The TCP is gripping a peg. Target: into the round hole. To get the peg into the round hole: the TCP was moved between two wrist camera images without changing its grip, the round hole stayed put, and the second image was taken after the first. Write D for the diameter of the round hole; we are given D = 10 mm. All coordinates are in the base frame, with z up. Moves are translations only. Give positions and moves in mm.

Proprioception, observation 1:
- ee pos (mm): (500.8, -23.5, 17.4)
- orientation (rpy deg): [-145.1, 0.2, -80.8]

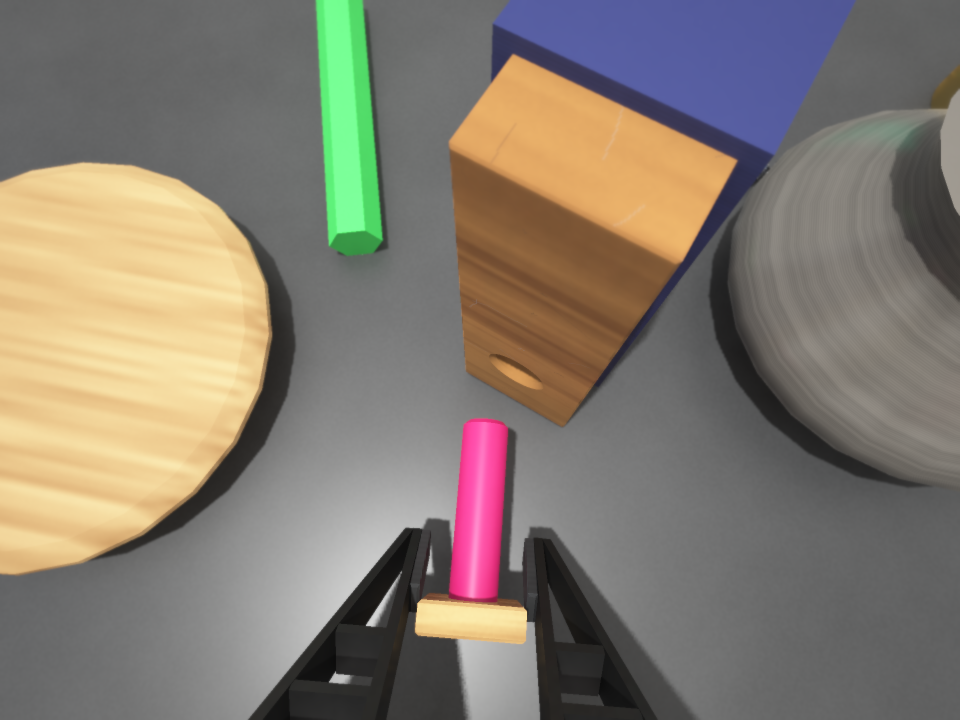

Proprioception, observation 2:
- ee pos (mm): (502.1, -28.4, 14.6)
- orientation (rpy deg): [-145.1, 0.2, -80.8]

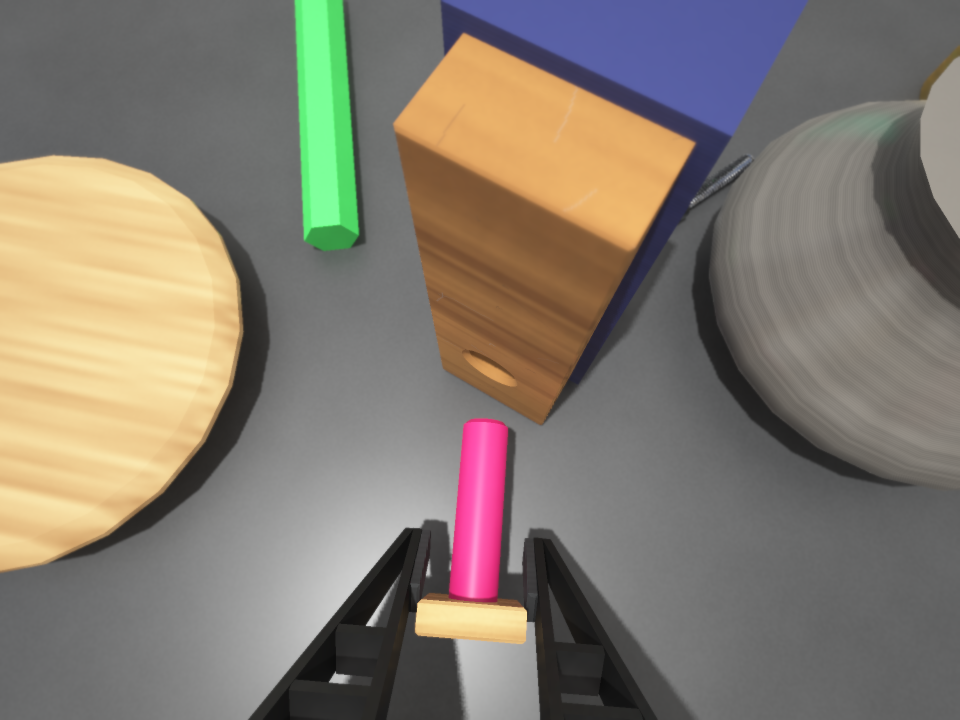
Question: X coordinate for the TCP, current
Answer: 502.1
